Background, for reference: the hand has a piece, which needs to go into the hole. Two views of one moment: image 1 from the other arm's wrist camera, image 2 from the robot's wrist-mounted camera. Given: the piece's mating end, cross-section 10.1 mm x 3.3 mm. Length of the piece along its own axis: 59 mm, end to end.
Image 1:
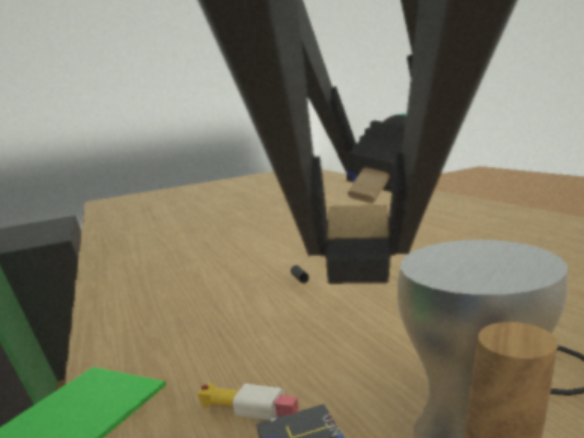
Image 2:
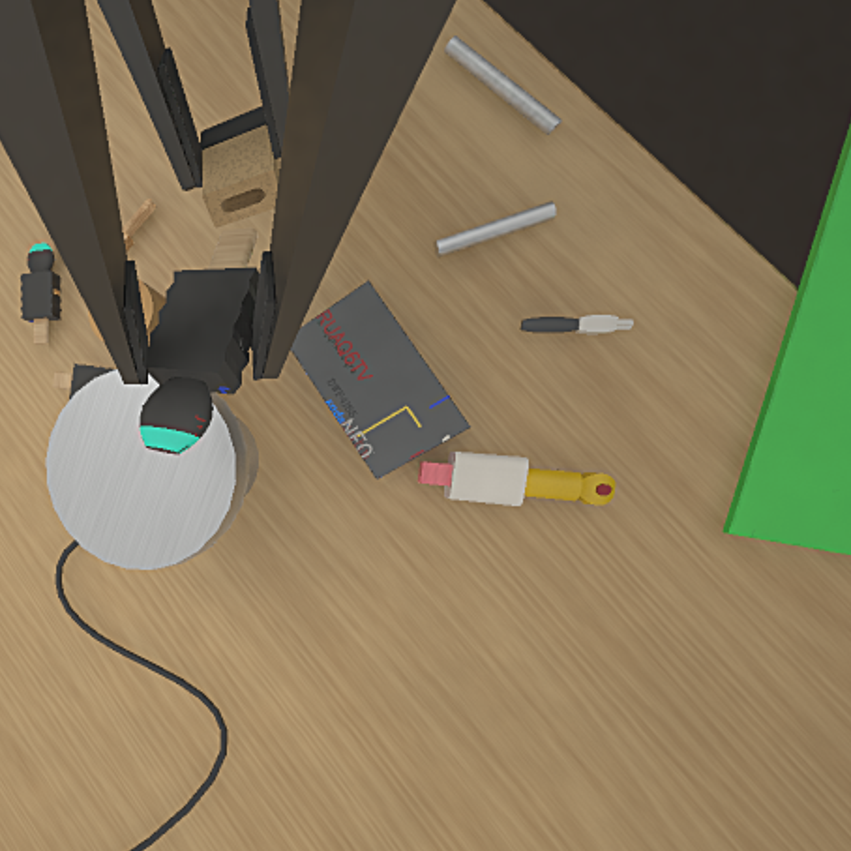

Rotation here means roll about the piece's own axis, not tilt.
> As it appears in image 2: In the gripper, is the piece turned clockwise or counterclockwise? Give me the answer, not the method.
Counterclockwise
